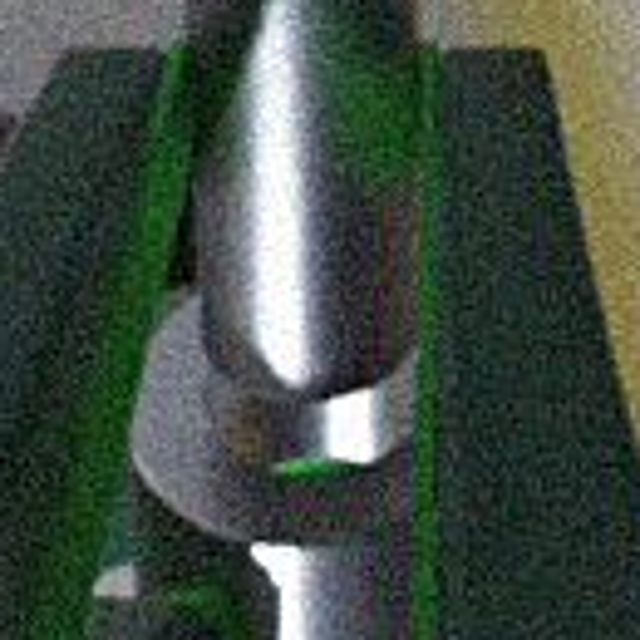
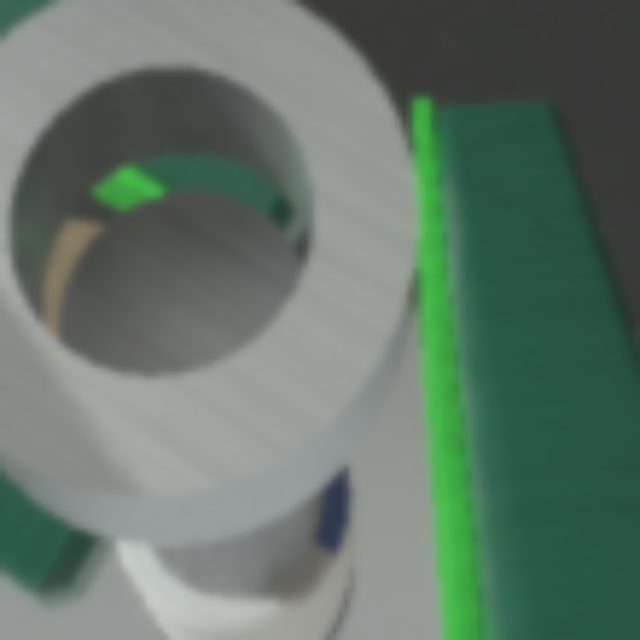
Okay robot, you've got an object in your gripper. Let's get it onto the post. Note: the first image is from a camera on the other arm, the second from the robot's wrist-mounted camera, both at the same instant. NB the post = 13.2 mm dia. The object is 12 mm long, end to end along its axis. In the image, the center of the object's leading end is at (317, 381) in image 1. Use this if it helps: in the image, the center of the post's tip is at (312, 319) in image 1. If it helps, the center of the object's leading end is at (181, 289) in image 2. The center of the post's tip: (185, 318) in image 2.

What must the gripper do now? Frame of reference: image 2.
It's lined up and straight, so guide it straight on.
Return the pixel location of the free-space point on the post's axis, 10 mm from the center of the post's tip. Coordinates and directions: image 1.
(315, 455)
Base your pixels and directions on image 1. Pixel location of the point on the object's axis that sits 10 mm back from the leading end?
(321, 514)
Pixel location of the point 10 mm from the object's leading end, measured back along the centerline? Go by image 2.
(165, 229)
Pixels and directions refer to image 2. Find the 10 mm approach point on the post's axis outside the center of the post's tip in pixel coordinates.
(171, 262)
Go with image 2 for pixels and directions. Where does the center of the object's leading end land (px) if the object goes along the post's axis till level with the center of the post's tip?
(187, 313)
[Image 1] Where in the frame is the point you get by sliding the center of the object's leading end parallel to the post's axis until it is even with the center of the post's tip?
(316, 319)
